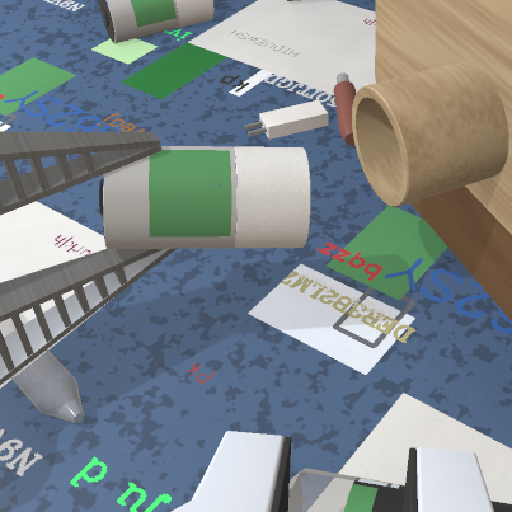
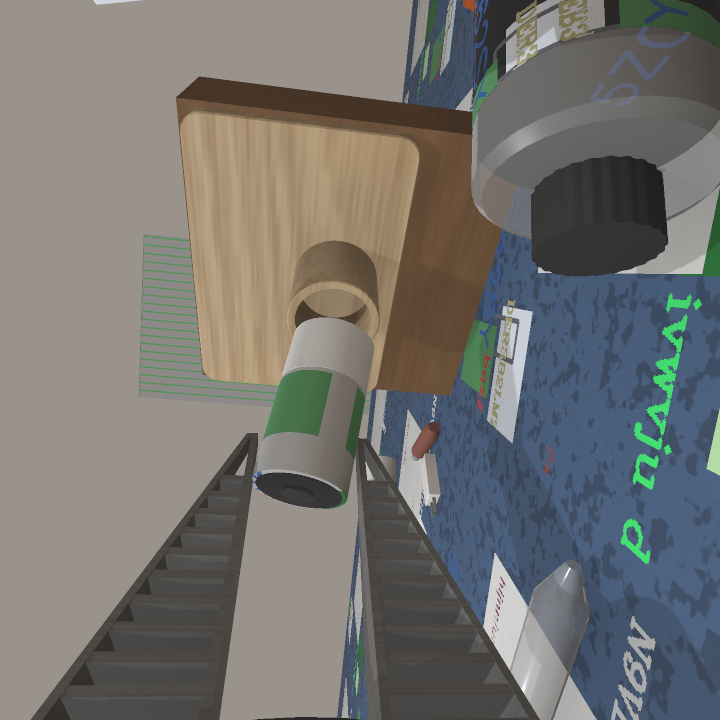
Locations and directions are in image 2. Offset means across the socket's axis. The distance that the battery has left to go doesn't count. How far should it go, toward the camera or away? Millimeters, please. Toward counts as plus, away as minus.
-11.0 mm

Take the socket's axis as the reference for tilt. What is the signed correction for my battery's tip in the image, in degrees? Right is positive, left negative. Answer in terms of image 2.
-9°

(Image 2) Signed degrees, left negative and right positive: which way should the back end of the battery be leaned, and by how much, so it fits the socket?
+9°

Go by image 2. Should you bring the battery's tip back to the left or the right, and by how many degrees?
The left, 9°

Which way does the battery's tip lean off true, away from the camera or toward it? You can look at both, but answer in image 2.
Toward

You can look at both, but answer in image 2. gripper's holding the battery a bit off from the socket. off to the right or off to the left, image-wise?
to the right

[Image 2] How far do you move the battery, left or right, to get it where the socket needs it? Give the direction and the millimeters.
0.7 mm left

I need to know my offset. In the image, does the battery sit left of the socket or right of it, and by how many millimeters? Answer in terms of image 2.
Right of it, 0.7 mm
